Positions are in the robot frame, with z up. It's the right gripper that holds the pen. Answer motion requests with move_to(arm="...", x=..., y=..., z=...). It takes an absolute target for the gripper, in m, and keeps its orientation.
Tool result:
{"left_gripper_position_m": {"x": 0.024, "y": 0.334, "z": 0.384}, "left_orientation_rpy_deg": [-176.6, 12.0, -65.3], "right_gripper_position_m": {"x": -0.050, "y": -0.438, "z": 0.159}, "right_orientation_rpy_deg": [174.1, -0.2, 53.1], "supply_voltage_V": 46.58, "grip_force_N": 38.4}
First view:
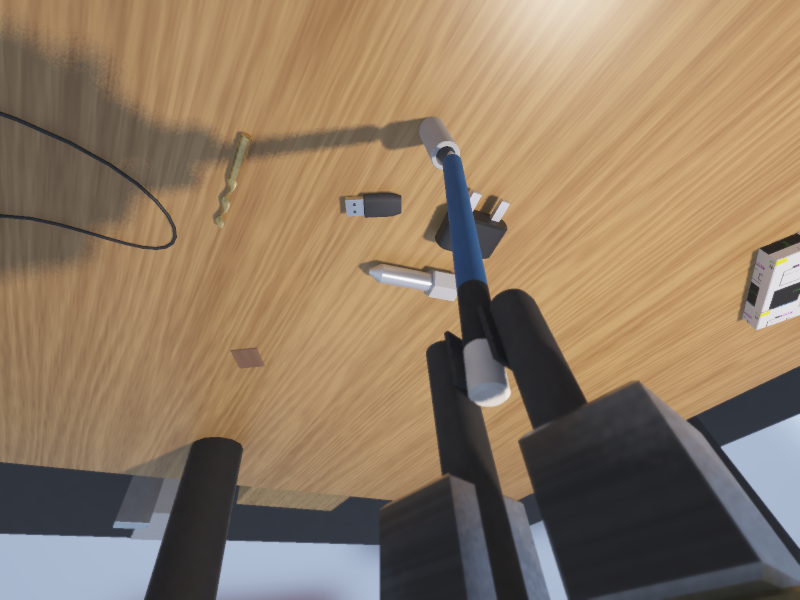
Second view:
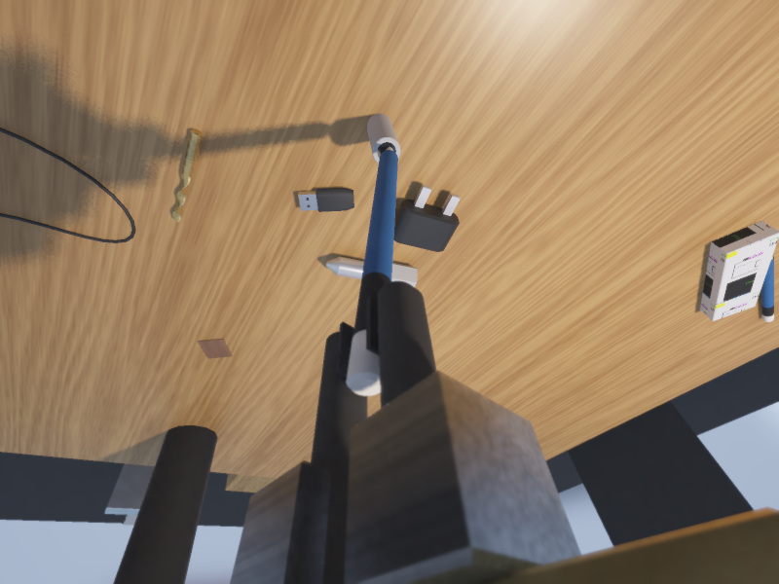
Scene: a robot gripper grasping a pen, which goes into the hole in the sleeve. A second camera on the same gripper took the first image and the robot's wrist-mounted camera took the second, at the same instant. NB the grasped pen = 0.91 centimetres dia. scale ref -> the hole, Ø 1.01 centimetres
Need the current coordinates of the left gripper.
{"x": 0.024, "y": 0.334, "z": 0.384}
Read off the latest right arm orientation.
[174.1, -0.2, 53.1]
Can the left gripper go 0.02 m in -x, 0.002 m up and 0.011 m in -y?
move_to(arm="left", x=0.004, y=0.323, z=0.386)
